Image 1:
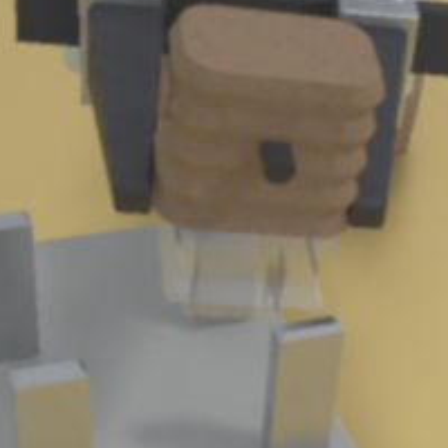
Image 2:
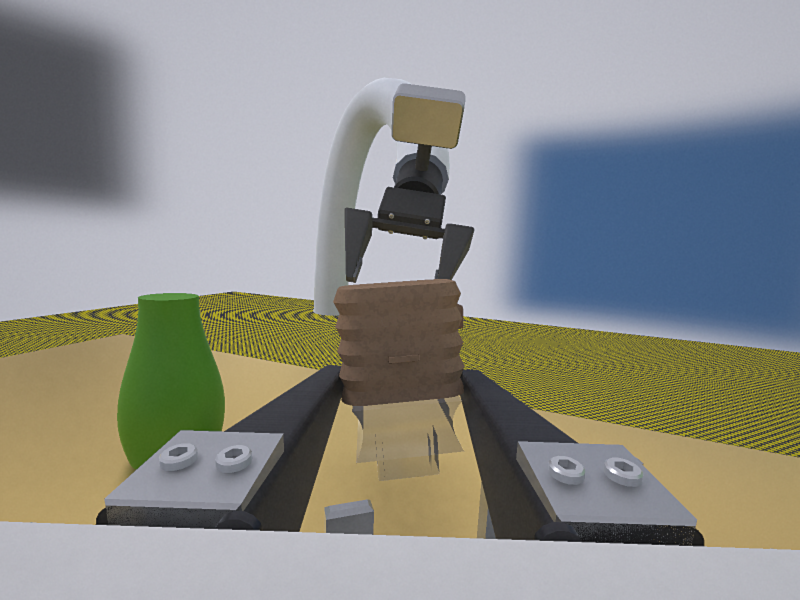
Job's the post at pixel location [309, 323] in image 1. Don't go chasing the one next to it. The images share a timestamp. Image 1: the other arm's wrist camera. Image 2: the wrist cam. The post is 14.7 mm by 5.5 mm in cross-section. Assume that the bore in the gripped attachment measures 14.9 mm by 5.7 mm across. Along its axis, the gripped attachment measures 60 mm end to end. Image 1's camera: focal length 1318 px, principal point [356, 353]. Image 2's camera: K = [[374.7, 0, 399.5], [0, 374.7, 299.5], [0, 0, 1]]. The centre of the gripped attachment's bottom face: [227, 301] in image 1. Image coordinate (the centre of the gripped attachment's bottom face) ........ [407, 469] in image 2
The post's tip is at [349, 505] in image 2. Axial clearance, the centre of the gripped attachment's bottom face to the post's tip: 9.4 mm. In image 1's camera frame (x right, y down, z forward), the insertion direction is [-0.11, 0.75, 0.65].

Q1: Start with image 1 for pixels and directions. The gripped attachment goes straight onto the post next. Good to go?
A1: Not yet. Swing the gripped attachment's upper end 6° to the left, pivoting on its lower end. Twist it 12° anticlockwise, as seen from its upper end. Move the gripped attachment 17.2 mm to the right and 6.9 mm further from the camera. Then push it straight on.

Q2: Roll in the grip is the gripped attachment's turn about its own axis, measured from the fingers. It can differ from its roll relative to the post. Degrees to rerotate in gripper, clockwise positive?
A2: +6°
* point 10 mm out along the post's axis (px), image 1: [313, 286]
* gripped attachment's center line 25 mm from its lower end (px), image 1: [247, 203]
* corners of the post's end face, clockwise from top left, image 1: [280, 324], [332, 315], [337, 323], [284, 332]
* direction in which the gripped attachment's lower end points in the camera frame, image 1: [-0.22, 0.72, 0.66]
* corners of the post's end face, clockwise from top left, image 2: [329, 505], [367, 499], [369, 505], [330, 511]
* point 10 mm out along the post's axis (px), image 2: [349, 475]
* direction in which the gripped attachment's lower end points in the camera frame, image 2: [0.06, 0.99, 0.11]
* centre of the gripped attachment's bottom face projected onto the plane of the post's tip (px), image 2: [406, 496]
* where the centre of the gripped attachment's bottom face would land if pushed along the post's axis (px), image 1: [225, 337]
